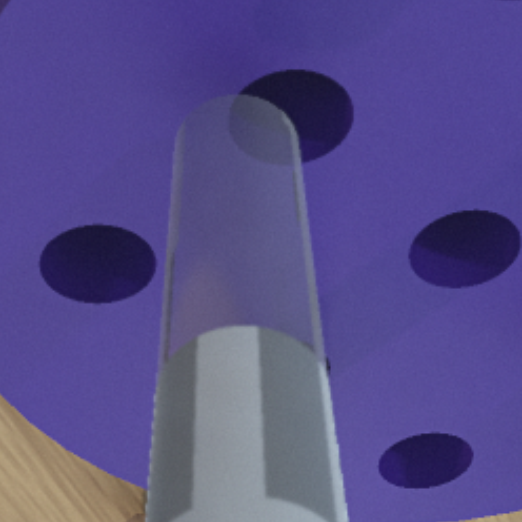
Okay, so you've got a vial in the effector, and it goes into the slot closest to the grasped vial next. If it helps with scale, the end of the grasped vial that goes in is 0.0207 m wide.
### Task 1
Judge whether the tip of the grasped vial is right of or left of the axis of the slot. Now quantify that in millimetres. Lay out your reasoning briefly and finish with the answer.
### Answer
Tip at [236, 147], slot at [291, 118]
Gap along the axis ≈ 11.0 mm
Pushed straight in, it lands at [233, 104]
Its miss has a component of 56.0 px left
Scale that way ≈ 5.69 px/mm
Offset = 56.0 / 5.69 = 9.8 mm
Final answer: Left, 9.8 mm

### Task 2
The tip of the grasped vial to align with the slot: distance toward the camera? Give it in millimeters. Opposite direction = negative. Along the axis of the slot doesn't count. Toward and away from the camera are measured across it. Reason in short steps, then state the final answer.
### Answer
Tip at [236, 147], slot at [291, 118]
Gap along the axis ≈ 11.0 mm
Pushed straight in, it lands at [233, 104]
Its miss has a component of 21.0 px toward the camera
Scale that way ≈ 4.29 px/mm
Offset = 21.0 / 4.29 = 4.9 mm
Final answer: -4.9

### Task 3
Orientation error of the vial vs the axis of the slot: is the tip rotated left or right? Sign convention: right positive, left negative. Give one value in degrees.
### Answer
1

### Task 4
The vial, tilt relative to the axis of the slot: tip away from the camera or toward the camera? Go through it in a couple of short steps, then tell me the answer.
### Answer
If it were straight, the vial would be seen about 43° from end-on
It's seen about 29° from end-on
Its tail end leans 43 - 29 = 14° toward the camera, so its tip points away from the camera
Final answer: Away

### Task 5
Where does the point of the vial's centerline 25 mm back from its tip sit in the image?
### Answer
[238, 228]

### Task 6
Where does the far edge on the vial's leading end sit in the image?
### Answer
[242, 195]

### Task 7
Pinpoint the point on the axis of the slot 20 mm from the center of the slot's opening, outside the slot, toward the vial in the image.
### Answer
[302, 199]

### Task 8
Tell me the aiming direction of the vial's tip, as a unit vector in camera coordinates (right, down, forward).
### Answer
[-0.03, -0.39, 0.92]

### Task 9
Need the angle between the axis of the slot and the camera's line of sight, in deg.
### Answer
42°
